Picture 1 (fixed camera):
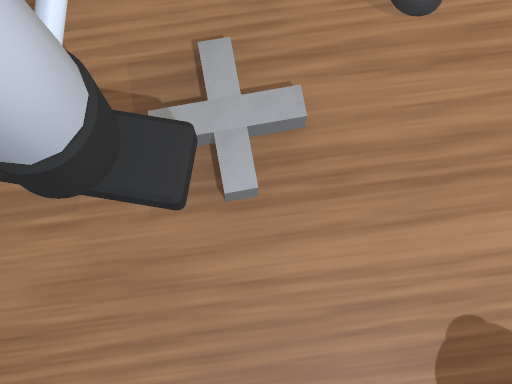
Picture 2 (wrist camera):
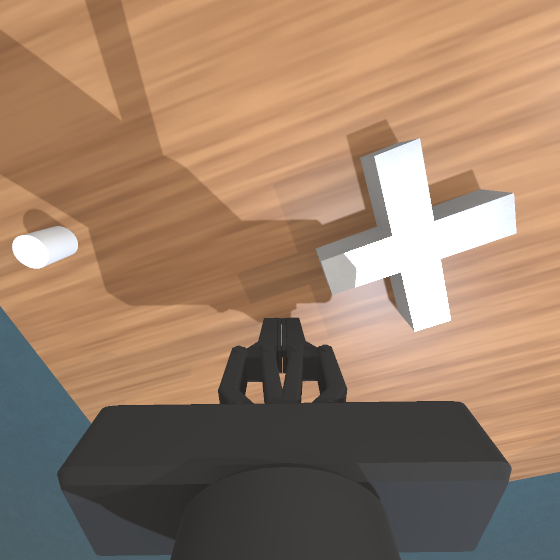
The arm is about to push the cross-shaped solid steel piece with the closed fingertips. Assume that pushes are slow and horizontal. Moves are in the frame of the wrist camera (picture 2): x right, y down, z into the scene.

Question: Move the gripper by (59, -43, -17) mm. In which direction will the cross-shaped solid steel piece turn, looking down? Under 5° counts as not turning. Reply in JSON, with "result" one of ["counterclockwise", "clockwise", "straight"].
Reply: {"result": "clockwise"}

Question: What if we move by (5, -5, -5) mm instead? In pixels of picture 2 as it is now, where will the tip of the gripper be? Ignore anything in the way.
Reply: (289, 322)

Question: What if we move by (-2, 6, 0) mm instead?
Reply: (277, 338)

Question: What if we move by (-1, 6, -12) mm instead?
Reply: (280, 342)
